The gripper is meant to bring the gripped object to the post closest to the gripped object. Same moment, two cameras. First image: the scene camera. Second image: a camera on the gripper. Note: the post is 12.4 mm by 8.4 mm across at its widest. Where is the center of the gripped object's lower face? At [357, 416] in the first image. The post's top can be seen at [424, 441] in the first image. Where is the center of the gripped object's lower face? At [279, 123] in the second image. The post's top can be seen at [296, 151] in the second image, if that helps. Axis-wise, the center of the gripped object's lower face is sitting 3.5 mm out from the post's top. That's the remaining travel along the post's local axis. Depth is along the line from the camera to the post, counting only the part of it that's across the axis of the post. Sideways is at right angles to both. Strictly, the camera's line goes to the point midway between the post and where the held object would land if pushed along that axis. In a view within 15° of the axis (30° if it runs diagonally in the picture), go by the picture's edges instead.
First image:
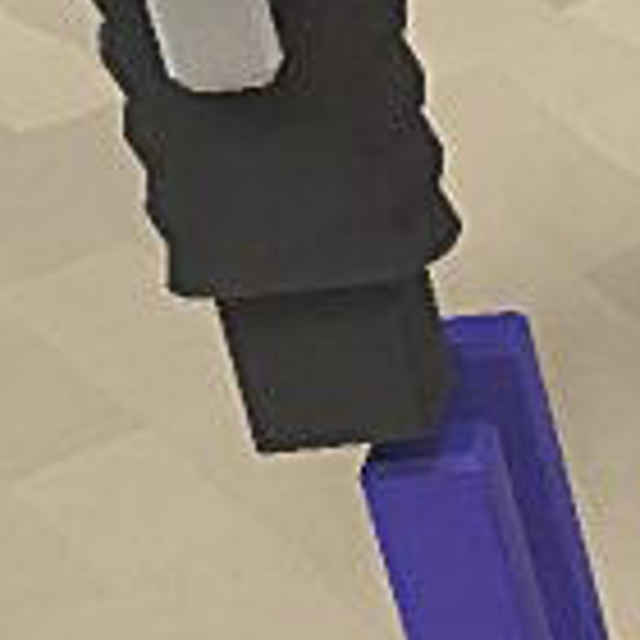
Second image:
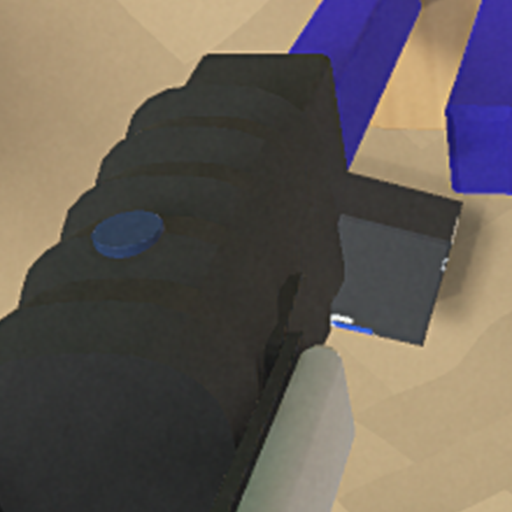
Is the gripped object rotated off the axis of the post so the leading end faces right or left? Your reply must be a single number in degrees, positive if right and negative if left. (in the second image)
-4
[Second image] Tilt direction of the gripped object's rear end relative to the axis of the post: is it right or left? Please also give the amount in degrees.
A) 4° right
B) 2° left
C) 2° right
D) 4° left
A
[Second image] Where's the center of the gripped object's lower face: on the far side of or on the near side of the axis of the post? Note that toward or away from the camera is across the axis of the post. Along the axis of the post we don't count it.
near side
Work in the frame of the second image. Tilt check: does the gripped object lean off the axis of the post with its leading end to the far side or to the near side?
far side
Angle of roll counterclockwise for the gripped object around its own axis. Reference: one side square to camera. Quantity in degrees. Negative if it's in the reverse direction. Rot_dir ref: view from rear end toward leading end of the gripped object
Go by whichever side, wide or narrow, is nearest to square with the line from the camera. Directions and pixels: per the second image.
27
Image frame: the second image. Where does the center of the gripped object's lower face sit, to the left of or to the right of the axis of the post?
left
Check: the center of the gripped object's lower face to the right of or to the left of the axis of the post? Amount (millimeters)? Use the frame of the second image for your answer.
left, 3.0 mm
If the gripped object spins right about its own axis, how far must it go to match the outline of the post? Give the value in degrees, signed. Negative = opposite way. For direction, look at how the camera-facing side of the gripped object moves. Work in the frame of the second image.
0
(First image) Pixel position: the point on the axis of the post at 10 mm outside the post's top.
[400, 352]
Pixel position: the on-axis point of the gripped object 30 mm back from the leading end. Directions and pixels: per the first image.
[281, 127]
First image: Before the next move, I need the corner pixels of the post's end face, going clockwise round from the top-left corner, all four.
[378, 430], [482, 419], [471, 453], [366, 464]
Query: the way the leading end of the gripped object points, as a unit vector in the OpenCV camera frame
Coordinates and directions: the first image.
[0.12, 0.86, 0.49]
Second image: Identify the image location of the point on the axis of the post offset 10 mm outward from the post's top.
[269, 199]
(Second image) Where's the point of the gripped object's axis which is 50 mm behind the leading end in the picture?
[127, 480]
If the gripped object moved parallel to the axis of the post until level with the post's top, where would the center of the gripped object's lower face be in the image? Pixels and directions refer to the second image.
[288, 107]
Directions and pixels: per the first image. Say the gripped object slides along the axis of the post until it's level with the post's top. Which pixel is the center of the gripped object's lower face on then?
[366, 447]
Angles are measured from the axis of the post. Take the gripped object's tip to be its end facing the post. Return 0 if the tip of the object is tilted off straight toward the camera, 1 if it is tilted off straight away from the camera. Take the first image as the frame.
0
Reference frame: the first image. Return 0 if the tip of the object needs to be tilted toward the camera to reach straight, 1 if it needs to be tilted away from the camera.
1
